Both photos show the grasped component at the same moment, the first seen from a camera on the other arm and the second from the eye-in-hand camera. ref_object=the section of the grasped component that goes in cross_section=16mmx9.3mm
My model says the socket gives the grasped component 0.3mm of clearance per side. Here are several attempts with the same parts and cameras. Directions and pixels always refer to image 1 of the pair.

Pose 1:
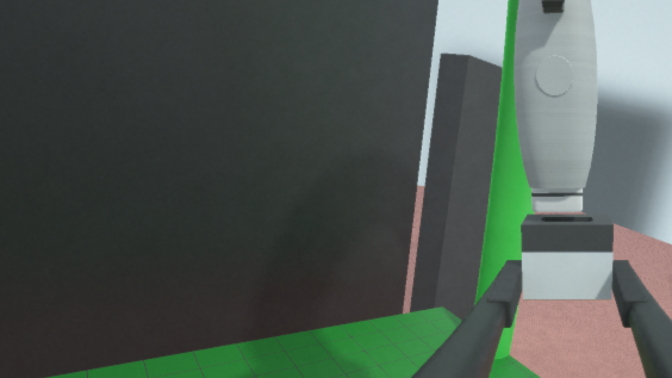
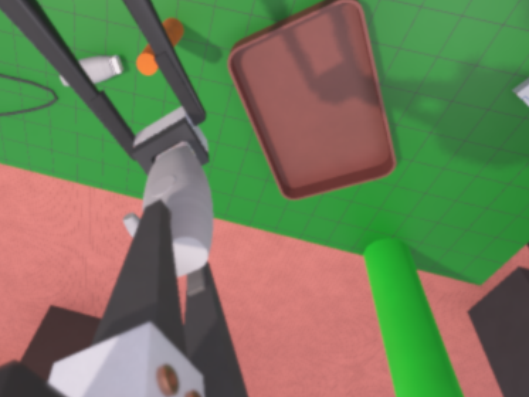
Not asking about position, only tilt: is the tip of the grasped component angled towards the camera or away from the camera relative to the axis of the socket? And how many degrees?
2.5° towards
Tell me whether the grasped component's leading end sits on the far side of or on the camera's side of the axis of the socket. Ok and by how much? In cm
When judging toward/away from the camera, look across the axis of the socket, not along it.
0.08 cm to the camera's side
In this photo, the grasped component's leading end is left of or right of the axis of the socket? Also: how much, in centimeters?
0.31 cm left
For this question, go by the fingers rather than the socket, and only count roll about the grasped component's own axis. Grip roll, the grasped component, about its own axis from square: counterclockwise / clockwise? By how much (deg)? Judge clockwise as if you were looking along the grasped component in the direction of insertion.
0.5° clockwise
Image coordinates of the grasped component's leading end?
(557, 210)
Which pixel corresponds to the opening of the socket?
(567, 219)
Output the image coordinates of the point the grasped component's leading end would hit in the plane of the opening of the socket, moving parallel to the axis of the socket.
(557, 219)

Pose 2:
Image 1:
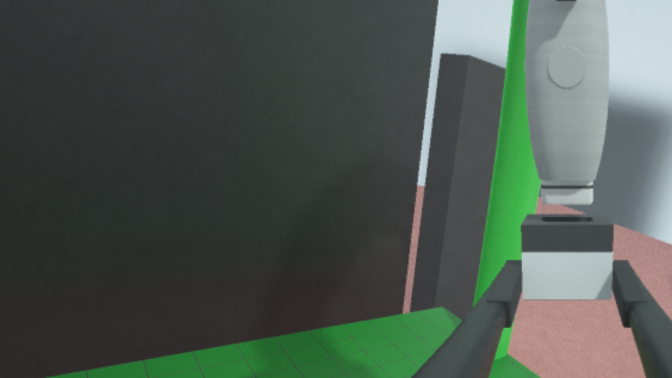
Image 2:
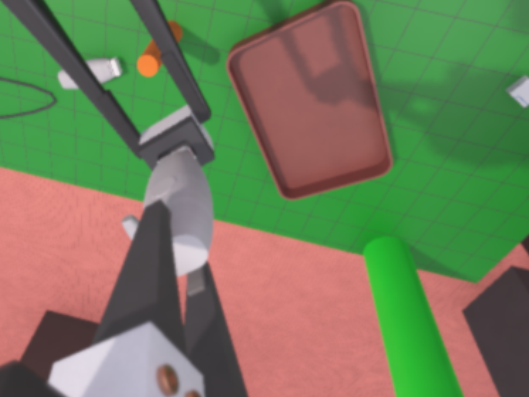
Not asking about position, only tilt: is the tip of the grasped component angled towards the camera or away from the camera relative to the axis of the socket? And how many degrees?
0.0°
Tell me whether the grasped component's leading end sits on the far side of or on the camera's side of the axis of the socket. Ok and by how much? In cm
0.00 cm
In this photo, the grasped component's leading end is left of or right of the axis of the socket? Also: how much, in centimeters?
0.00 cm
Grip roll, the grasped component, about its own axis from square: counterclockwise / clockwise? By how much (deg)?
0.0°
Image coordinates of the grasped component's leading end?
(567, 202)
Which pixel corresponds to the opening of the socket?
(567, 219)
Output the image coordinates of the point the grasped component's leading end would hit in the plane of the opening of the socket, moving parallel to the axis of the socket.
(567, 219)

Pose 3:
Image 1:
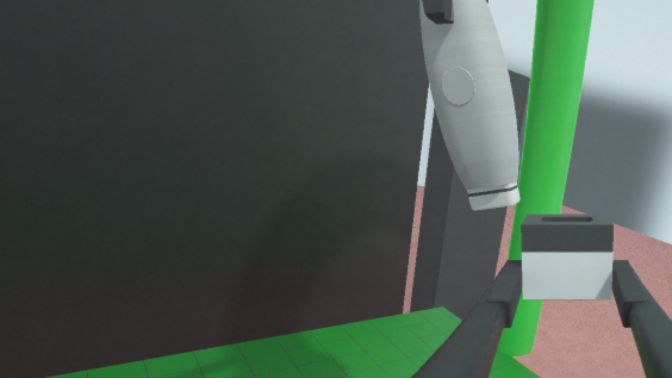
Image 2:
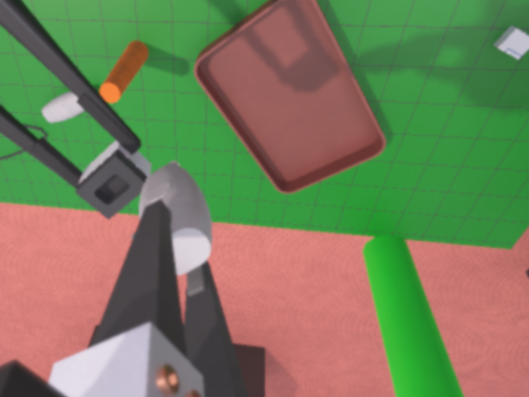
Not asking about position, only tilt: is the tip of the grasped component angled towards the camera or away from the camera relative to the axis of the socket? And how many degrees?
1.3° away
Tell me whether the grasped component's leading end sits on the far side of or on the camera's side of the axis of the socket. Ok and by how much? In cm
1.28 cm to the far side
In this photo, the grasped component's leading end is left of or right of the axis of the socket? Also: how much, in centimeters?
2.37 cm left
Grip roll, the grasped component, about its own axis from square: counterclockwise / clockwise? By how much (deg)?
0.3° clockwise
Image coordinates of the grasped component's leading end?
(496, 205)
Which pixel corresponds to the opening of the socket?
(567, 219)
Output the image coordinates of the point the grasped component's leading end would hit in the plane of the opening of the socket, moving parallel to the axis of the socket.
(496, 214)

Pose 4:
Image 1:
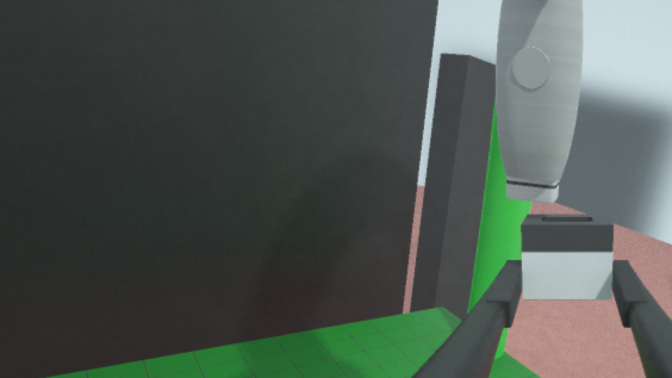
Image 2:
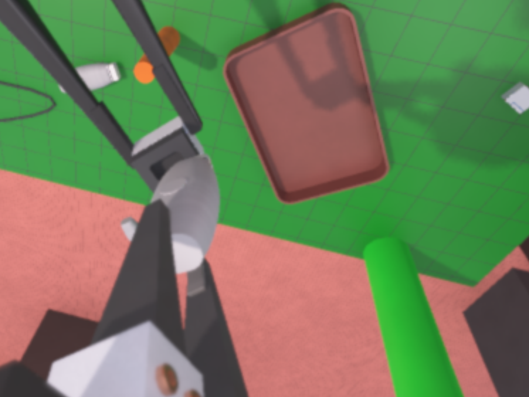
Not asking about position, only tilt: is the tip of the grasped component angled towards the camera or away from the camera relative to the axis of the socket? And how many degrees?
6.6° away
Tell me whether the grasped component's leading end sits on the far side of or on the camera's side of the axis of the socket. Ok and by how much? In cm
0.38 cm to the far side
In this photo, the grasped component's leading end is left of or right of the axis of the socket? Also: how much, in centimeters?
1.14 cm left
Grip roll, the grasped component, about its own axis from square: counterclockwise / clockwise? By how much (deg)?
8.4° clockwise
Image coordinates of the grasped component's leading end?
(532, 198)
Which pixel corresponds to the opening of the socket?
(567, 219)
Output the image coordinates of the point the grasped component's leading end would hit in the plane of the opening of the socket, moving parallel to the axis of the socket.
(532, 217)

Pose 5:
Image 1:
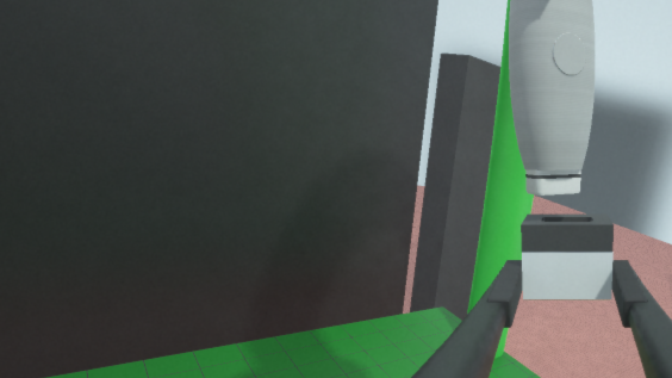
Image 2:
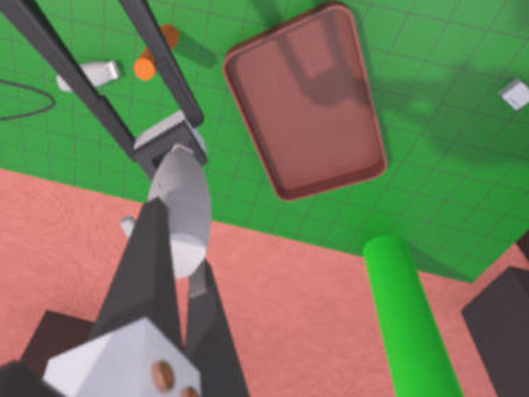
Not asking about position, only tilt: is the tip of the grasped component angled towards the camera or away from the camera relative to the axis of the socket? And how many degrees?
0.0°
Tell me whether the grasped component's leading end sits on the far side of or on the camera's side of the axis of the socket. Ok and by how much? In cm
0.13 cm to the camera's side
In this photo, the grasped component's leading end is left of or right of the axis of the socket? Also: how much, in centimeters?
0.44 cm left
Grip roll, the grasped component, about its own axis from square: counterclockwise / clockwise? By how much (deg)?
30.2° counterclockwise
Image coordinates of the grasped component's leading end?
(553, 193)
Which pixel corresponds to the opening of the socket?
(567, 219)
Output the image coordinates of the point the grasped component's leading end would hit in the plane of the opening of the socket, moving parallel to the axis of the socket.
(553, 219)
